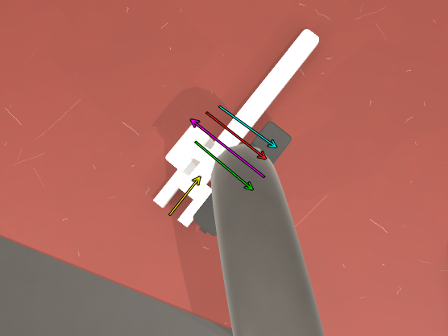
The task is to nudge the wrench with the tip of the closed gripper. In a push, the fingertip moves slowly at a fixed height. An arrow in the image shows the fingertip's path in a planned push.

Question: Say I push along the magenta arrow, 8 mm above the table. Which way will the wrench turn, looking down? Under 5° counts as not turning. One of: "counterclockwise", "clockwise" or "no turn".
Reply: clockwise
